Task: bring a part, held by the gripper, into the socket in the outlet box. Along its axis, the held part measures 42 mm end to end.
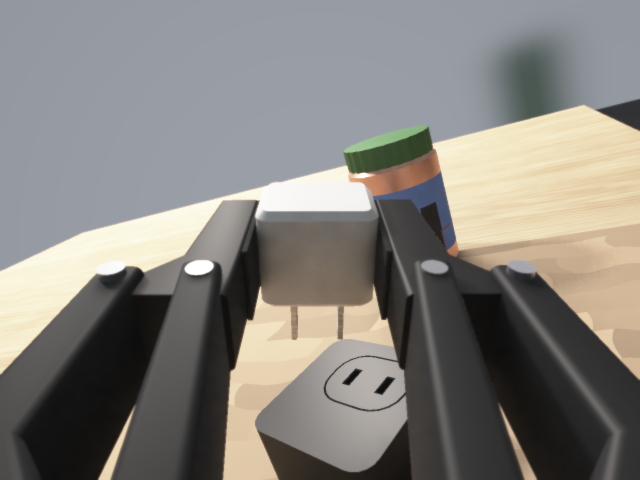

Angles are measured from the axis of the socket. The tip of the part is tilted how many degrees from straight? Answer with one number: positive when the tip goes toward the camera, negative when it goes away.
-11.6°
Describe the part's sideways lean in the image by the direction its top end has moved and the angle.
Right, 15.7°
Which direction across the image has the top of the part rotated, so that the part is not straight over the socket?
Right
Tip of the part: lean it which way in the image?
Right
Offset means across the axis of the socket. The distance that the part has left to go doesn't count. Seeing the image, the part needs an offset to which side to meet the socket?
The right
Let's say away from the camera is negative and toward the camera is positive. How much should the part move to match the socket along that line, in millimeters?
-5.2 mm
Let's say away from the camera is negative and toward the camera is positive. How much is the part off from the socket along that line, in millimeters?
+5.2 mm
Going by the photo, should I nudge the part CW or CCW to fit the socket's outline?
Nudge it 39.6° CW.
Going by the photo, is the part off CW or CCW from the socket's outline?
It's off 39.6° CCW.
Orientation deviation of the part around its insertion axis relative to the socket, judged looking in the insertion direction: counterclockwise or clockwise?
counterclockwise
